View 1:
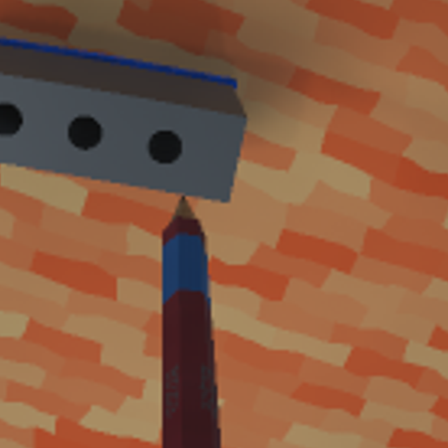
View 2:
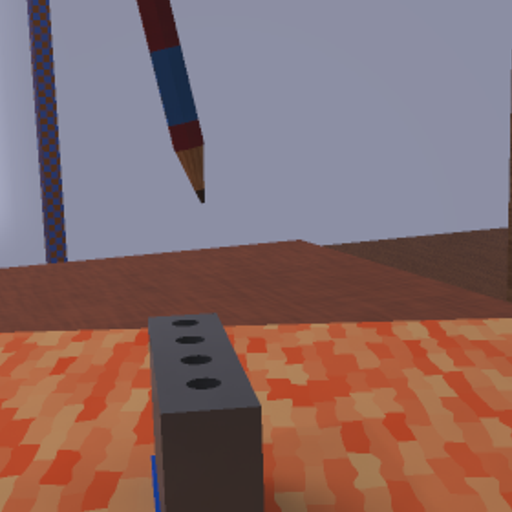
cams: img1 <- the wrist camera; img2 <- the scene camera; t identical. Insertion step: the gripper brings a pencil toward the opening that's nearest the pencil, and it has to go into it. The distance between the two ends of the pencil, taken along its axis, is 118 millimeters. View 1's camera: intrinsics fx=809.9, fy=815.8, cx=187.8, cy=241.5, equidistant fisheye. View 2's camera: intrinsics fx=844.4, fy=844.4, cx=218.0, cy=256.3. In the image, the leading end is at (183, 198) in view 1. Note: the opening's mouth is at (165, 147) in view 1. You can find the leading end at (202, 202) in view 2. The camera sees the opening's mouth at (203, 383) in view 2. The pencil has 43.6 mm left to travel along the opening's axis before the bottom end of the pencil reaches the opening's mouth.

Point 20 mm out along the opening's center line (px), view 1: (165, 168)
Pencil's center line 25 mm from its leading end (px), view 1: (185, 272)
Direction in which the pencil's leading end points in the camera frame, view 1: [-0.02, -0.53, 0.85]
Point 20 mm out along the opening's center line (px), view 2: (200, 301)
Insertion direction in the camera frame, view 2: [0.04, 0.98, 0.17]
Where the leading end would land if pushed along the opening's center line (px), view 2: (210, 387)
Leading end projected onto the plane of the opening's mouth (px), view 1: (179, 144)
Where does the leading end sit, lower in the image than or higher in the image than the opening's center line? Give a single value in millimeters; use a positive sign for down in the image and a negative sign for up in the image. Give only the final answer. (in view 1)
-0.6
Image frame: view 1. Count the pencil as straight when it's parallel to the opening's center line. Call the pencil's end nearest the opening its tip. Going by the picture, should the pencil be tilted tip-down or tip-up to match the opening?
tip-down
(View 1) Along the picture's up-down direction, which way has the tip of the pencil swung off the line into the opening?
Upward
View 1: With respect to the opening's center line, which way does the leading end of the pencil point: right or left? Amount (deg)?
0 deg
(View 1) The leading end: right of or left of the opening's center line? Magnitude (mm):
3.5 mm right
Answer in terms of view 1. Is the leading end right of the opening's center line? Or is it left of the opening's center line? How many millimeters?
3.5 mm right
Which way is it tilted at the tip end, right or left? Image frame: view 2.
right
